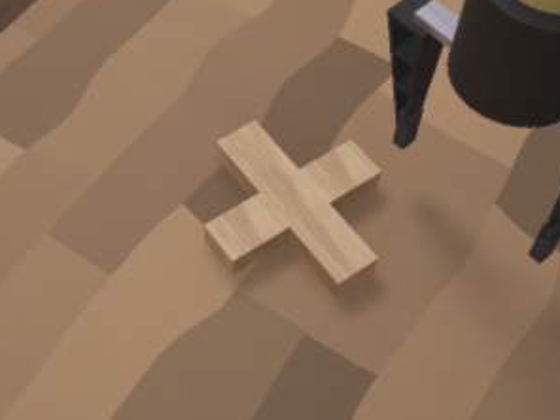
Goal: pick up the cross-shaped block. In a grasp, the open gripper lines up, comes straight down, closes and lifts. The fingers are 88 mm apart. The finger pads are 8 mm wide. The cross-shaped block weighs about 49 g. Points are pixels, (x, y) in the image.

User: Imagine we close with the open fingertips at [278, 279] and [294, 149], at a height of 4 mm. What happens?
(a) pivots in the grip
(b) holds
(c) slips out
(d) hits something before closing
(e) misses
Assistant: b
